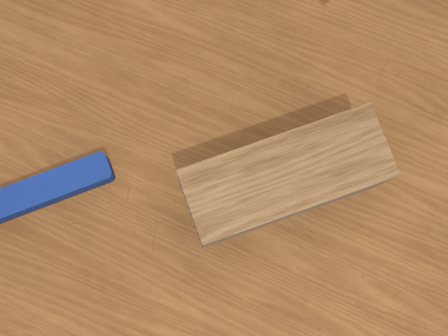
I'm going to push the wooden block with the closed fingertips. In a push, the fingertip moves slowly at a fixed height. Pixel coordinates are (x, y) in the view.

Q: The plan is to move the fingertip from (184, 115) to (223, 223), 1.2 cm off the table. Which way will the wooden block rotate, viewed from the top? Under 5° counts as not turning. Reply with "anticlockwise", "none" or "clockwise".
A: anticlockwise

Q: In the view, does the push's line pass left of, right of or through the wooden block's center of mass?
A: Left of it

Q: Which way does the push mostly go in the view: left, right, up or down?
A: down
